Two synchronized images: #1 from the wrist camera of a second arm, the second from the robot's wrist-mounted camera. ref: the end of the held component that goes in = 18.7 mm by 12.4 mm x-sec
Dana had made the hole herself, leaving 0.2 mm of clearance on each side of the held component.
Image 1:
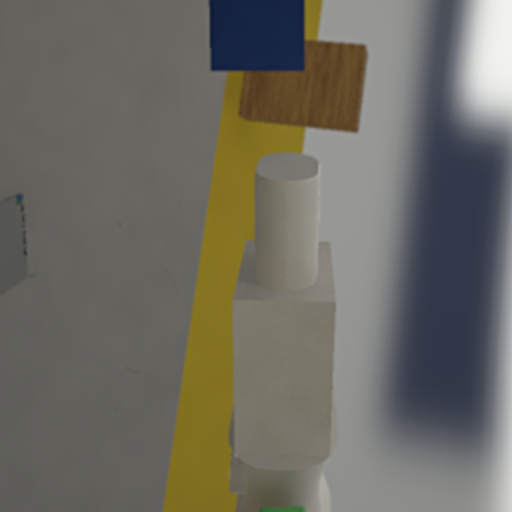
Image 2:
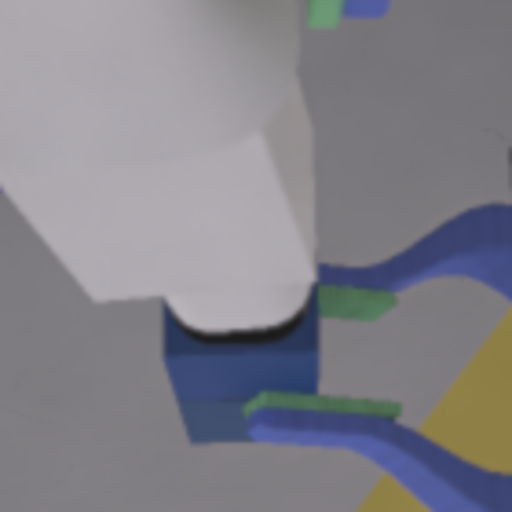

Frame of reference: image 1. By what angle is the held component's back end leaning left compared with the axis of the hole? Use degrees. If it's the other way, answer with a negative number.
+1
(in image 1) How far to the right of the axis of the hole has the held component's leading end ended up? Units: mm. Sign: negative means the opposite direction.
+4.8
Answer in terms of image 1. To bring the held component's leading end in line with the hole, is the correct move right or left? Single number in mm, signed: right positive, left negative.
-4.8
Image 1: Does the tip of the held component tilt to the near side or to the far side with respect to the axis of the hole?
Near side
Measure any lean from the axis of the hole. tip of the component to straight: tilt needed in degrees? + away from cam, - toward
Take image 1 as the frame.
+9°
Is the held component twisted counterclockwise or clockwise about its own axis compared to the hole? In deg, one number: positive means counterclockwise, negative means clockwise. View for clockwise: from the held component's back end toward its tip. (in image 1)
0
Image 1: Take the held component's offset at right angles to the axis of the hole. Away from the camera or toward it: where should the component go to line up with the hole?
Away from it
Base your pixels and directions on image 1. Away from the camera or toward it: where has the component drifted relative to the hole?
Toward it
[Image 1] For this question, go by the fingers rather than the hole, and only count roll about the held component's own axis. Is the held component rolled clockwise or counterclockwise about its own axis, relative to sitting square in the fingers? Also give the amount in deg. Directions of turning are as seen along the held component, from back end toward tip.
0°
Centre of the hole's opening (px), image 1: [262, 71]
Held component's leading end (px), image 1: [288, 165]
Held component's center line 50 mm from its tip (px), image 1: [284, 384]
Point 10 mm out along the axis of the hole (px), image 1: [262, 123]
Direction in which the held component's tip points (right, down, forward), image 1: [0.02, -0.96, -0.27]
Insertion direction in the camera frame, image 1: [0.00, -0.99, -0.12]
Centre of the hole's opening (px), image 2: [240, 300]
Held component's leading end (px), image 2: [240, 286]
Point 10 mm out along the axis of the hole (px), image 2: [236, 274]
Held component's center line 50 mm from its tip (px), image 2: [138, 89]
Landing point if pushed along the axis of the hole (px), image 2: [245, 332]
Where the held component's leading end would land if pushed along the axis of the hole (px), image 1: [287, 71]
